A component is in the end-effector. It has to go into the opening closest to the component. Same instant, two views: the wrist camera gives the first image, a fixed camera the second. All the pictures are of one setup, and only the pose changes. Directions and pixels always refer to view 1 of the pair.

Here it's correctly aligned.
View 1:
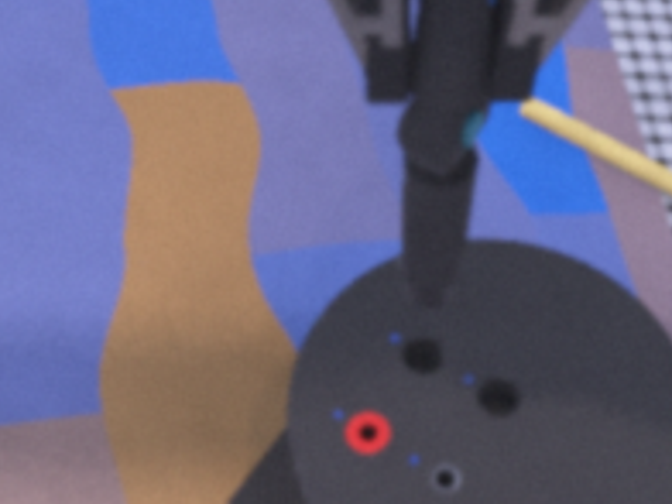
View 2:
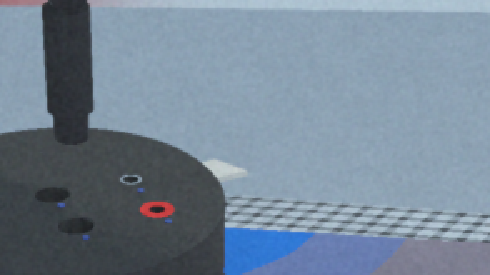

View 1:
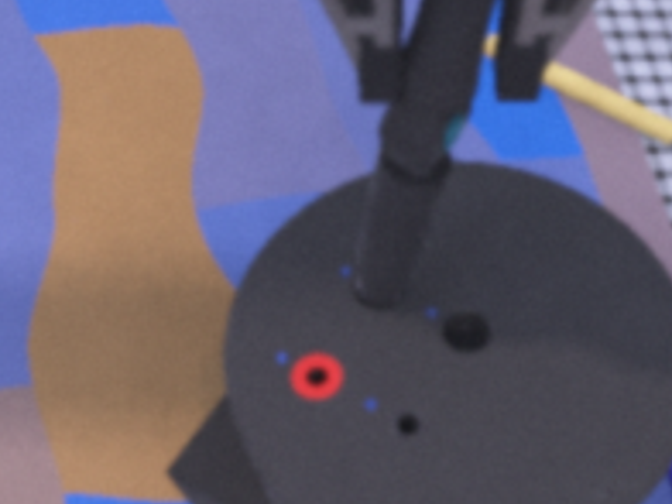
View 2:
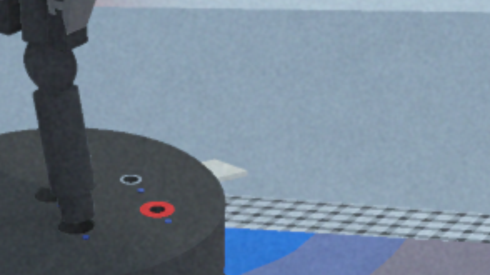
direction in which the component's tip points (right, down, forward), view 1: [-0.16, 0.40, 0.90]

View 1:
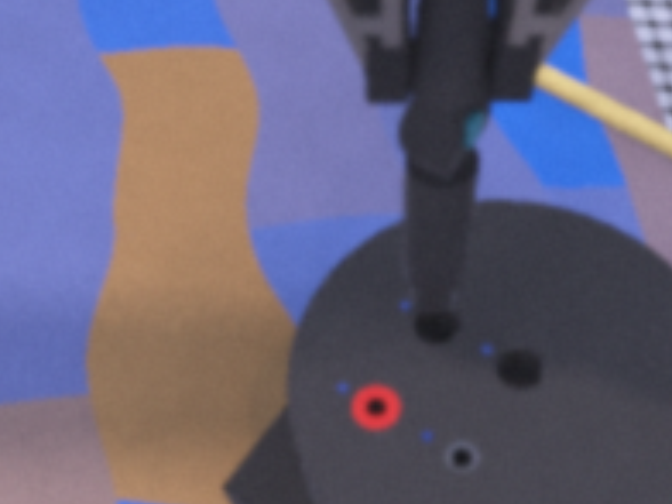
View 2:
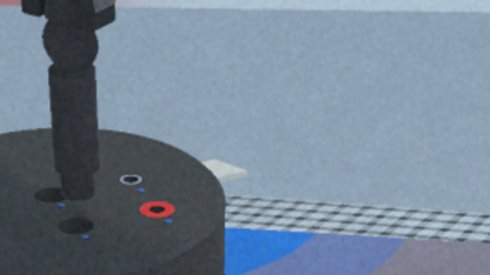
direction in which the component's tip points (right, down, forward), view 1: [0.02, 0.43, 0.90]

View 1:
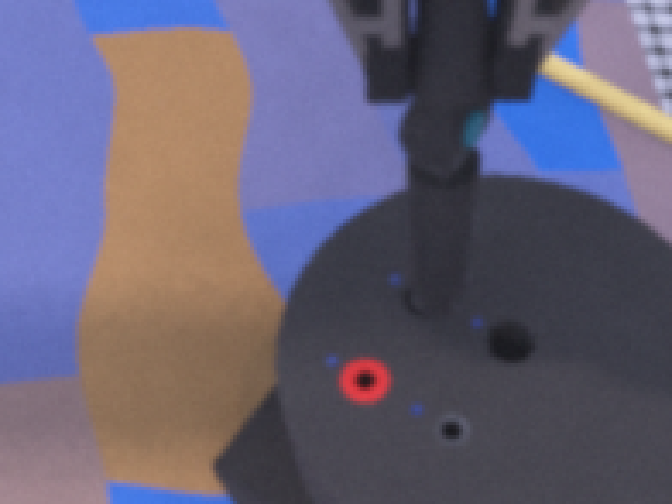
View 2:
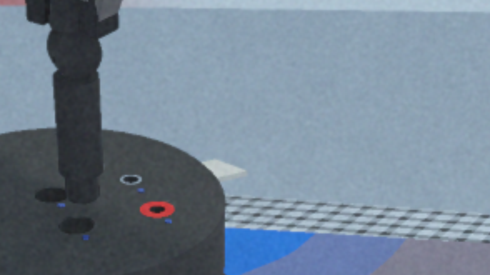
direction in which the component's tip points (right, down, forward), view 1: [0.03, 0.45, 0.89]

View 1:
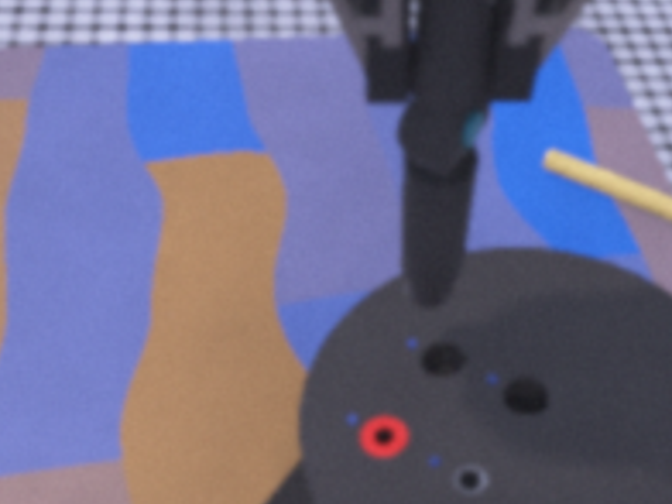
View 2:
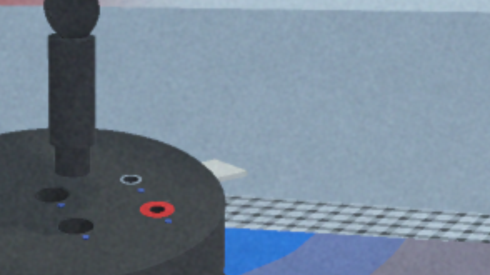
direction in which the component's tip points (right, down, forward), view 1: [0.01, 0.41, 0.91]

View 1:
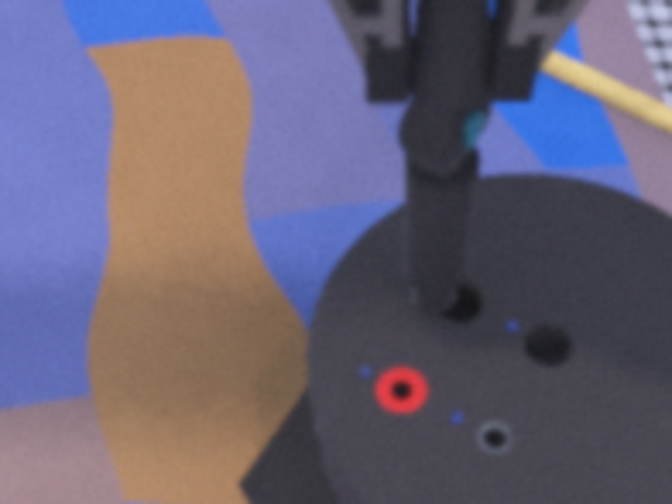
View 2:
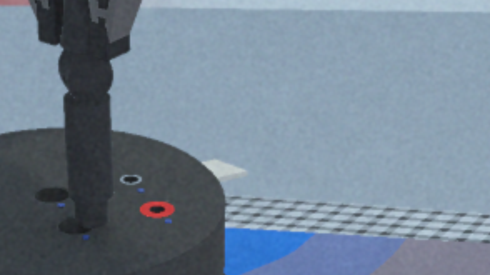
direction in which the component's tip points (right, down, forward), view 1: [0.02, 0.43, 0.90]
